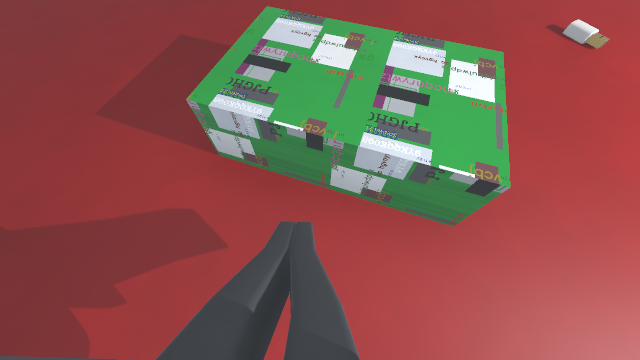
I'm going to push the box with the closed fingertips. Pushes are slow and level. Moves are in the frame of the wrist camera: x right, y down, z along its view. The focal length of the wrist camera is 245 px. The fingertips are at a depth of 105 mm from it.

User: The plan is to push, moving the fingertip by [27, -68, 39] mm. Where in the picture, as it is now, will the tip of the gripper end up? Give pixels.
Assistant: [348, 110]

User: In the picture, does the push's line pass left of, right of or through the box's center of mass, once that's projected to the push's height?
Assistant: Through it

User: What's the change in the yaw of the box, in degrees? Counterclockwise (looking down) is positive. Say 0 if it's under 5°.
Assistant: 0
